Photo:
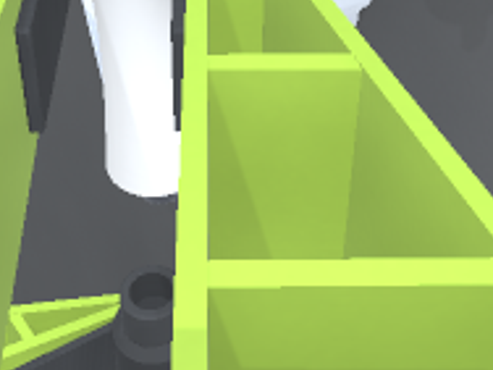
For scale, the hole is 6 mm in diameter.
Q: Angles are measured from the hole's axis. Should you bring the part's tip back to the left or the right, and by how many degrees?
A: The left, 2°
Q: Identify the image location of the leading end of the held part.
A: (161, 187)
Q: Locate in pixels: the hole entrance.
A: (151, 290)
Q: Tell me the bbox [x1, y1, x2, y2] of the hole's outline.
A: [129, 271, 173, 309]
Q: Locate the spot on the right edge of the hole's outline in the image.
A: (173, 287)
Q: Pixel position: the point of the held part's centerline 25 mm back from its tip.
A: (141, 31)
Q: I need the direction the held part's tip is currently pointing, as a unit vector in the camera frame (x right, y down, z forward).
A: [0.06, 0.84, 0.54]
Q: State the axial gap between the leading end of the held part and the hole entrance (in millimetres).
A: 20 mm
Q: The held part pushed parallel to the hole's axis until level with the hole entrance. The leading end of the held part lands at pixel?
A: (168, 290)
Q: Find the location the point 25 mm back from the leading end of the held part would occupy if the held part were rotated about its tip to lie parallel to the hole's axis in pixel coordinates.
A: (150, 30)
